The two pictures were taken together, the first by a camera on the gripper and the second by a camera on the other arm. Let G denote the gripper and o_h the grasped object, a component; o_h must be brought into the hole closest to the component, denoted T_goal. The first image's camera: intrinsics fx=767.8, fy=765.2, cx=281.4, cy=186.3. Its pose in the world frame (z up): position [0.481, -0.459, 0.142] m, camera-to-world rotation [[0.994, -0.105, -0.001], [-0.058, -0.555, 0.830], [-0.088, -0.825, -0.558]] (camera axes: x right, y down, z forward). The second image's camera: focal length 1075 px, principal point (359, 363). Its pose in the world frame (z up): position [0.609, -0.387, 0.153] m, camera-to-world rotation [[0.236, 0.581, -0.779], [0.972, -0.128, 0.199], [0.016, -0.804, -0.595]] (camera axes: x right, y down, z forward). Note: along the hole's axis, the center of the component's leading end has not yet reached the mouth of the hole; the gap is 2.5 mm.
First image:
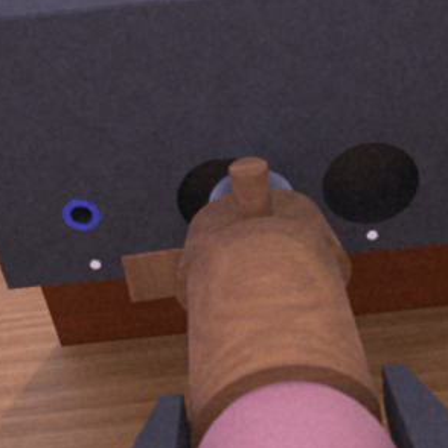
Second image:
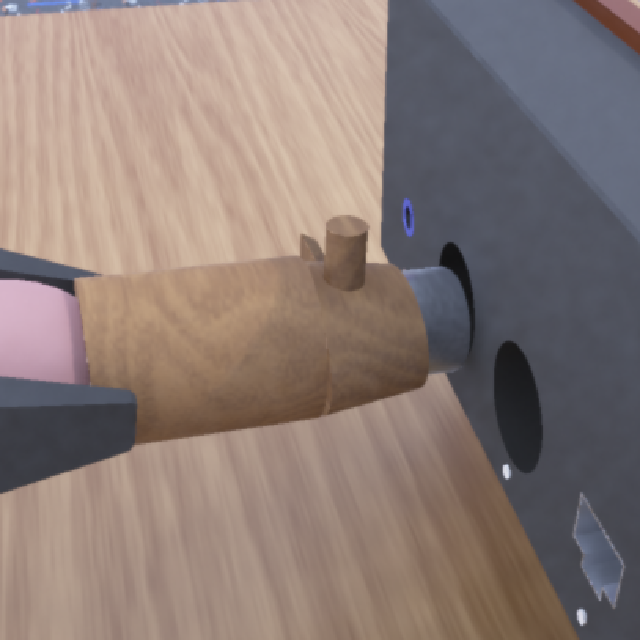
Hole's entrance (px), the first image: (226, 199)
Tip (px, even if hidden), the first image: (252, 204)
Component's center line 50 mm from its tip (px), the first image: (281, 396)
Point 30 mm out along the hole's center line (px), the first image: (225, 303)
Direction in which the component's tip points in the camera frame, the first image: [-0.11, -0.51, 0.85]
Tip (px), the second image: (450, 318)
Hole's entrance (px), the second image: (455, 300)
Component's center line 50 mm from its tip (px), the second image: (133, 358)
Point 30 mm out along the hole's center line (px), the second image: (274, 322)
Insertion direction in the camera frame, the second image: [0.97, -0.13, 0.20]
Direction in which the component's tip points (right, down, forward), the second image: [0.95, -0.13, 0.27]
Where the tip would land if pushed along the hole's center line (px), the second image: (465, 316)
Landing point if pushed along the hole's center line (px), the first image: (251, 196)
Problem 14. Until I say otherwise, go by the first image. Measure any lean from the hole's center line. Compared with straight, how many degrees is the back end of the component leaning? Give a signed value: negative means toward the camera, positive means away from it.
-3°
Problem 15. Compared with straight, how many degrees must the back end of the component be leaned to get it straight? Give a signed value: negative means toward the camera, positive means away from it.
+3°
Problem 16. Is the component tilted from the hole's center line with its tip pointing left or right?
Left
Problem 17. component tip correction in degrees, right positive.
3
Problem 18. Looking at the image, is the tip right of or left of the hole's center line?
Right
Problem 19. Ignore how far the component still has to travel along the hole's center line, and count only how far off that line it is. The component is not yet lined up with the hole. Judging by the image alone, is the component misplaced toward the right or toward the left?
Toward the right
